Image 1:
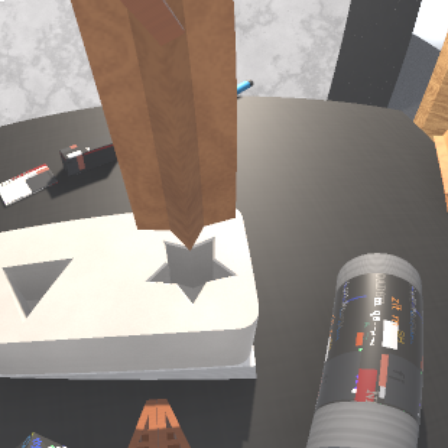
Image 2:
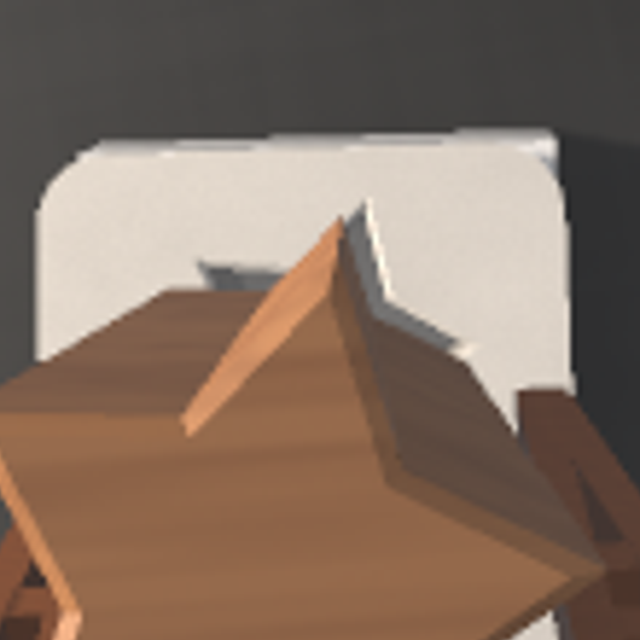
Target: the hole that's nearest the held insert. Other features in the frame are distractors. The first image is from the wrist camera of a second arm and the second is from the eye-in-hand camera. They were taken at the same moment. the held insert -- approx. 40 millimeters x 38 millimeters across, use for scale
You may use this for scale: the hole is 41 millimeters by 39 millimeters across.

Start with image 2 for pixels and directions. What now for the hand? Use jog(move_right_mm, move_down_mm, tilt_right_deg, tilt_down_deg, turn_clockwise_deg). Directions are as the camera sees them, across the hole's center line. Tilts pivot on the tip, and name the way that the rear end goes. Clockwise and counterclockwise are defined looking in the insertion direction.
jog(0.0, 0.0, -3, 0, 3)
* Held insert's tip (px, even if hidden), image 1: (185, 213)
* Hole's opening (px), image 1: (190, 266)
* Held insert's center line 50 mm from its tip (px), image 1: (171, 111)
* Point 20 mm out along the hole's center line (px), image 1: (187, 238)
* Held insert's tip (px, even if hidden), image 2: (304, 372)
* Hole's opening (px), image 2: (323, 349)
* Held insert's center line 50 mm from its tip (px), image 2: (294, 418)
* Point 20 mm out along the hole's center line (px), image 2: (313, 361)
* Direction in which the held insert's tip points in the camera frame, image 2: [0.03, 0.07, 1.00]
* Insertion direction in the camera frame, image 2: [0.09, 0.07, 0.99]
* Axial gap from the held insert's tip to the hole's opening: 35.4 mm
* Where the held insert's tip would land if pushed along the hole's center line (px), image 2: (323, 349)
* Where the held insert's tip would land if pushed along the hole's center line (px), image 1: (190, 266)
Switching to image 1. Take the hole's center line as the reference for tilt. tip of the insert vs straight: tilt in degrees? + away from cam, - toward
+3.3°
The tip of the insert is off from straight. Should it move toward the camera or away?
toward
